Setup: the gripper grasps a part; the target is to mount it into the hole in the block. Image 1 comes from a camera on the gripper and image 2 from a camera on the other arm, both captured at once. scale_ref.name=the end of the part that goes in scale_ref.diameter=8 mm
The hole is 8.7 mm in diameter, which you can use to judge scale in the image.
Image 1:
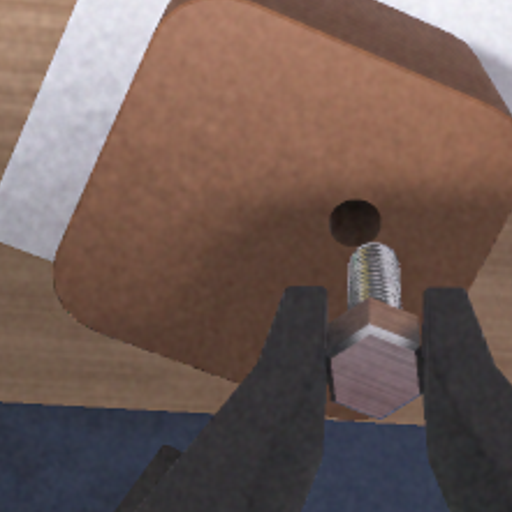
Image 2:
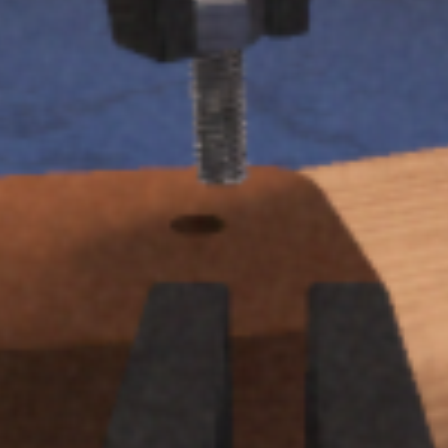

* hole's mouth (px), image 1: (355, 223)
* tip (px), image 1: (373, 263)
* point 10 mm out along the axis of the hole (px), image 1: (359, 253)
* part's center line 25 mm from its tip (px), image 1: (375, 358)
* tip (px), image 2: (222, 177)
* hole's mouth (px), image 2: (197, 224)
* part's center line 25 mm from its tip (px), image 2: (214, 15)
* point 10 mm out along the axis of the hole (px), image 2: (198, 163)
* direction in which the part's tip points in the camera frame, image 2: [0.03, 0.87, 0.49]
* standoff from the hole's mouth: 8 mm
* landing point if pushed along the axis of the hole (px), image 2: (221, 227)
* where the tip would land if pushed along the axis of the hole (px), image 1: (369, 239)
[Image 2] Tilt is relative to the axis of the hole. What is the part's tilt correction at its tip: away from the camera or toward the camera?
The tip needs 2° toward the camera.
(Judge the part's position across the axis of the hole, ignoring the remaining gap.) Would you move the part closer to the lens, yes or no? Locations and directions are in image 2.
No
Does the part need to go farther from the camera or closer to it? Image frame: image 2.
Farther from the camera, by 1 mm.
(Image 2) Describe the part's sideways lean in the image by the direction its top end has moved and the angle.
Left, 3°
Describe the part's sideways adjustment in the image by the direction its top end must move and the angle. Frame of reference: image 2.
Right, 3°
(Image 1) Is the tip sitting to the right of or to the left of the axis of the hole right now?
right
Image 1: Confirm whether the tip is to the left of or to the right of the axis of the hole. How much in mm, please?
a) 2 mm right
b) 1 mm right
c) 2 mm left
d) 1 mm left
a
